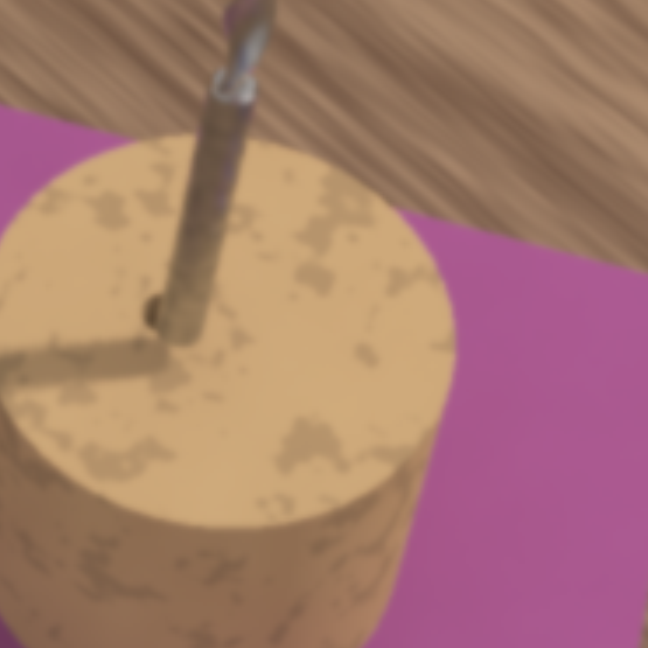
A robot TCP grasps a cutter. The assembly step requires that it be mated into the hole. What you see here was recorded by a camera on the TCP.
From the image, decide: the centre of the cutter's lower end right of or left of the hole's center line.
right
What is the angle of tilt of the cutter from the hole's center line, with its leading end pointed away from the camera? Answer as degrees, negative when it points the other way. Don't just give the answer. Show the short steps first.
Leading end at x=178, y=332
20 mm back along its center line: x=228, y=108
If it were straight, that would be at x=205, y=137
The difference has a component of 34.3 px farther from the camera
At about 13.22 px/mm, that's 34.3 / 13.22 = 2.6 mm
Its back end leans asin(2.6 / 20) = 7° that way, so its leading end points closer to the camera
=> -7
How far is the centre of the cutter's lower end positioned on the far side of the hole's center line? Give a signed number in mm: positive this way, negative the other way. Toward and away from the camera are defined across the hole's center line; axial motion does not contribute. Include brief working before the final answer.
Leading end at x=178, y=332, hole at x=166, y=313
Gap along the axis ≈ 2.0 mm
Pushed straight in, it lands at x=176, y=350
Its miss has a component of 35.7 px closer to the camera
Scale that way ≈ 12.7 px/mm
Offset = 35.7 / 12.7 = 2.8 mm
=> -2.8
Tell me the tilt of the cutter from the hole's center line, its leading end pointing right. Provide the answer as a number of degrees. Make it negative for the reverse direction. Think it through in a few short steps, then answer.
Leading end at x=178, y=332
20 mm back along its center line: x=228, y=108
If it were straight, that would be at x=205, y=137
The difference has a component of 20.0 px right
At about 17.13 px/mm, that's 20.0 / 17.13 = 1.2 mm
Its back end leans asin(1.2 / 20) = 3° that way, so its leading end points left
=> -3
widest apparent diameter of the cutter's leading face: 47 px
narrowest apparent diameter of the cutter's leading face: 35 px
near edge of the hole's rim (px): x=163, y=333
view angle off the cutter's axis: 42°
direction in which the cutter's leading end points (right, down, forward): [-0.12, 0.72, 0.69]
